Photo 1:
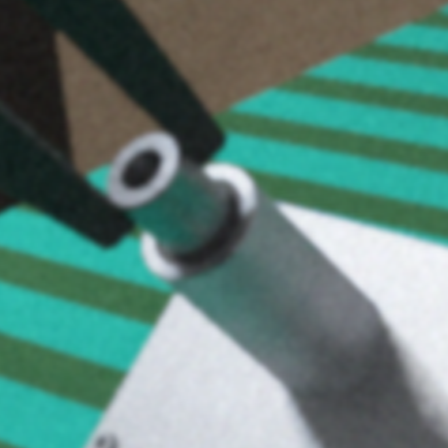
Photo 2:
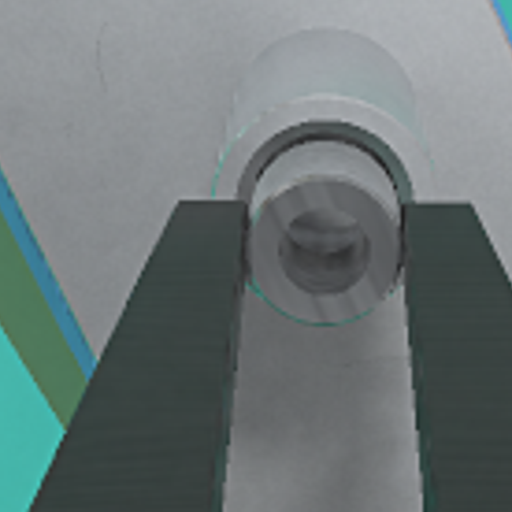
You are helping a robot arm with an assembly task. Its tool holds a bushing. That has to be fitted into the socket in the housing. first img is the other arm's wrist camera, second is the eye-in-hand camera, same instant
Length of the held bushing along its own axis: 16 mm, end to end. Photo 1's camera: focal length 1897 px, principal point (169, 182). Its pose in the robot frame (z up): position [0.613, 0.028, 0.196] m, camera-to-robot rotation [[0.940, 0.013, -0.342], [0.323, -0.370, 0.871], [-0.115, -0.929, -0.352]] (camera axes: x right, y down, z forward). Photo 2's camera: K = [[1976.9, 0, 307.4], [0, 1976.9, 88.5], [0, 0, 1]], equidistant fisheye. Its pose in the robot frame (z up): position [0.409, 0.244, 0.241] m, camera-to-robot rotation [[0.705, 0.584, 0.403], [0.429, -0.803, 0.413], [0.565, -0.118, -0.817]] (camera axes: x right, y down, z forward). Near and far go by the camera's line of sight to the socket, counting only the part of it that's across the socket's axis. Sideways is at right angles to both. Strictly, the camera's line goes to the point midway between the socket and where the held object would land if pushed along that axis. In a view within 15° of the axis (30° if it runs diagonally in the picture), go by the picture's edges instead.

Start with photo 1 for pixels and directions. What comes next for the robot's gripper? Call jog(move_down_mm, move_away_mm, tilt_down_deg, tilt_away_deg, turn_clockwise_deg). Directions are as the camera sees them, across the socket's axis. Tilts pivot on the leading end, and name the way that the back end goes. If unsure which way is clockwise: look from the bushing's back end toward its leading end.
jog(0.0, 0.0, 0, 0, 0)
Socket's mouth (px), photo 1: (197, 221)
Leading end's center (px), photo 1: (191, 215)
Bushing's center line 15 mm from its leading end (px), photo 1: (144, 171)
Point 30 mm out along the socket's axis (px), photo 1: (101, 131)
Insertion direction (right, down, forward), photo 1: [0.55, 0.52, 0.66]
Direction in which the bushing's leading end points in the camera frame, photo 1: [0.55, 0.52, 0.66]
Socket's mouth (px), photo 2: (324, 208)
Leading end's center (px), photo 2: (324, 212)
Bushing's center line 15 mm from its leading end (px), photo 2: (324, 249)
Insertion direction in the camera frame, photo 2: [0.01, -0.18, 0.98]
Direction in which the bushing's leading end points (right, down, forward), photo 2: [0.01, -0.18, 0.98]
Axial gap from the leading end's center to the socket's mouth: 2.1 mm
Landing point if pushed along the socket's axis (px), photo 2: (324, 208)
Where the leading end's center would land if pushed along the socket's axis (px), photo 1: (197, 221)

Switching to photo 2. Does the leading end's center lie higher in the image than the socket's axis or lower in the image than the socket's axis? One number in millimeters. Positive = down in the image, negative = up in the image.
0.0

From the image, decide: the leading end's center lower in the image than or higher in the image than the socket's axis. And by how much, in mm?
0.0 mm
